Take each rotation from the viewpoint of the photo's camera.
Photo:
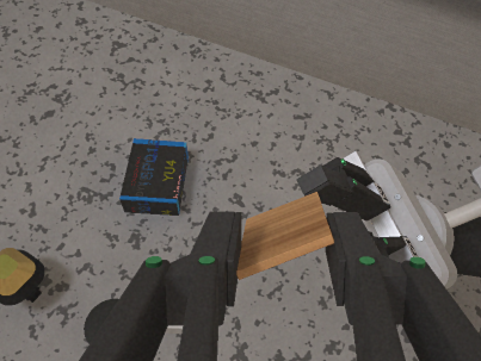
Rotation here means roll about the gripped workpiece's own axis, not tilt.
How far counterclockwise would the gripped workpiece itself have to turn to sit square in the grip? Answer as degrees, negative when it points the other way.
-22
